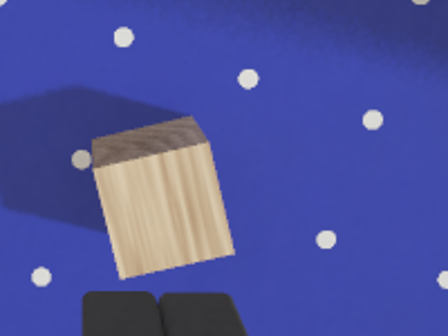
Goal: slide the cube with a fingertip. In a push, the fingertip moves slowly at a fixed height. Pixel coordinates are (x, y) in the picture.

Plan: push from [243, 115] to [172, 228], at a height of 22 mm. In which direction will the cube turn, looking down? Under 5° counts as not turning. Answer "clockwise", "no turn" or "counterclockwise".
clockwise
